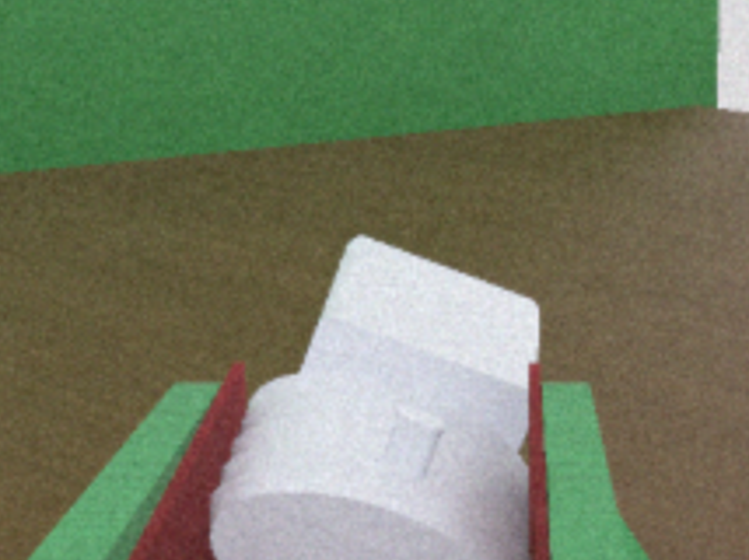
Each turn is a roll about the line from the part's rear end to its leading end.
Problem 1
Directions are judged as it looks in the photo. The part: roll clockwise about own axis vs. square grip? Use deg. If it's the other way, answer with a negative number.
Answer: 21.0

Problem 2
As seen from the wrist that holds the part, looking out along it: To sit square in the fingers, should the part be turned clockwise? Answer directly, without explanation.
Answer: No

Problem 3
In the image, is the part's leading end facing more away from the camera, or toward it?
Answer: Away
